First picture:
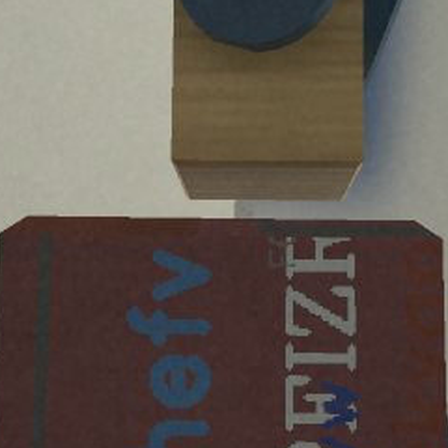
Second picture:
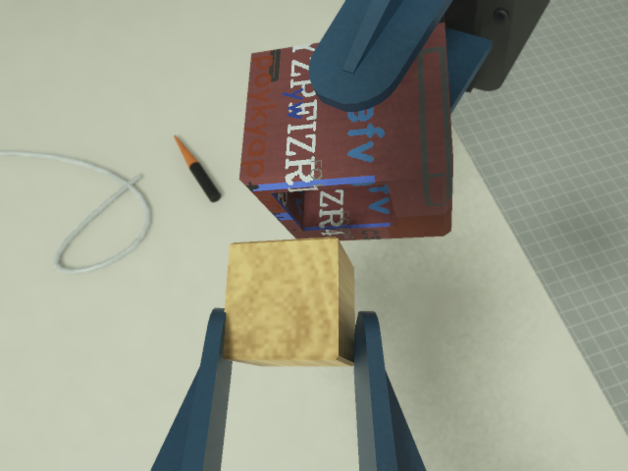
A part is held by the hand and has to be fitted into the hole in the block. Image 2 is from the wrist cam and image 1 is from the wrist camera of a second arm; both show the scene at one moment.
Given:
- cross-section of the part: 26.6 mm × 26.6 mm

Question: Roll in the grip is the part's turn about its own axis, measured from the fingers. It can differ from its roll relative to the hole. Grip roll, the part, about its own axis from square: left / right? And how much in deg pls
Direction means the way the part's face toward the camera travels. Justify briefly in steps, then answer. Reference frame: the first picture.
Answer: Across its leading end, its midline runs from (184, 184) to (348, 185)
Square in the fingers, that would run from (188, 188) to (347, 181)
So it's rolled about 15° right
So: right, 15°
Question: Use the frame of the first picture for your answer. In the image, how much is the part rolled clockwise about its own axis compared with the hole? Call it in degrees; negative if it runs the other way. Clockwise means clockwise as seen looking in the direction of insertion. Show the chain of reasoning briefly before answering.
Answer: Across its leading end, its midline runs from (184, 184) to (348, 185)
Matched to the hole, that would run from (184, 184) to (348, 186)
So it's rolled about 2° clockwise
So: 2
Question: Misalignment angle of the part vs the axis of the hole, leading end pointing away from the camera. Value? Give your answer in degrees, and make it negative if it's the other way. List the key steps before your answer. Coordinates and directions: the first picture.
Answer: Leading end at (266, 185)
20 mm back along its center line: (266, 58)
If it were straight, that would be at (266, 59)
The difference has a component of 1.1 px towards the camera
At about 2.34 px/mm, that's 1.1 / 2.34 = 0.5 mm
Its rear end leans asin(0.5 / 20) = 1° that way, so its leading end points away from the camera
So: 1
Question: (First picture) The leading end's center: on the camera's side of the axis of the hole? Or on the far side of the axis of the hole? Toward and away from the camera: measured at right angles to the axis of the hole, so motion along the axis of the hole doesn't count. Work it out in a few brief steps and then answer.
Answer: The first picture: leading end at (266, 185), hole at (255, 254)
The second picture: leading end at (296, 254), hole at (339, 210)
Let g be the gap along the axis, d the offset away from the first picture's camera, and s the offset to the right in the first picture
s ≈ 1.5 mm
In the first picture it looks 10.6 mm out along the axis: 0.99 g - 0.15 d = 10.6
In the second picture it looks -10.9 mm across the axis (right is positive): -0.98 d - 0.17 s = -10.9
Solving: g = 12.4 mm, d = 10.9 mm
So: far side
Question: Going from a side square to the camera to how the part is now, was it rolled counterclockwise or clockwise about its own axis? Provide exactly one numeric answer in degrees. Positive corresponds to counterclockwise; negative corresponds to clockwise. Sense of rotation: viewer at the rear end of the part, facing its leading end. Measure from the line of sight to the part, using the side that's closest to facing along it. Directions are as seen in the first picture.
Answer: 0
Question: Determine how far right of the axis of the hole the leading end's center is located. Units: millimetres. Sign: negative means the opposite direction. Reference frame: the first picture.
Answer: 1.5
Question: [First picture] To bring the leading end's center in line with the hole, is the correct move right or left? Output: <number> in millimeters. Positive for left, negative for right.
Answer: 1.5
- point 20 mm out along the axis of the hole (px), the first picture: (256, 115)
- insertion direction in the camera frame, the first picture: [-0.01, 0.99, -0.14]
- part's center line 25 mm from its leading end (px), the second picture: (294, 352)
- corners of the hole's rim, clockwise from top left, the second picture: (270, 193), (386, 184), (398, 225), (302, 230)
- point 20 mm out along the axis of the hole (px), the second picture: (337, 283)
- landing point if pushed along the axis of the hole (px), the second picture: (299, 210)
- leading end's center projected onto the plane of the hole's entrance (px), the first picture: (265, 265)
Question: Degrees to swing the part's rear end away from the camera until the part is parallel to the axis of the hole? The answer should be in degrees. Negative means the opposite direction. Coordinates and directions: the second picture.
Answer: 0
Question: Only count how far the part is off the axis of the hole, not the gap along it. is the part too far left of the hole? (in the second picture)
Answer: yes
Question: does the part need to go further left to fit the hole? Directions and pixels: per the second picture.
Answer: no
